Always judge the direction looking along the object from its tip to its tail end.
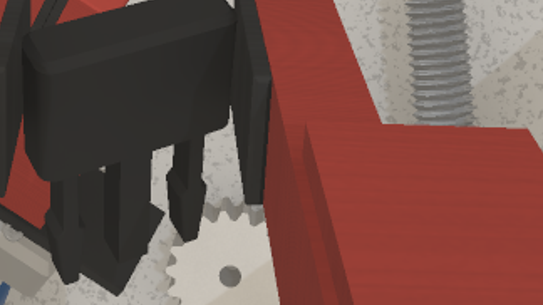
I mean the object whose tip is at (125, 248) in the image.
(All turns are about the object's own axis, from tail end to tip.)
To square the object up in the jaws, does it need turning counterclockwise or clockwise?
Counterclockwise

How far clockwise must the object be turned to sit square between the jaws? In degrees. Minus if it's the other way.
-26
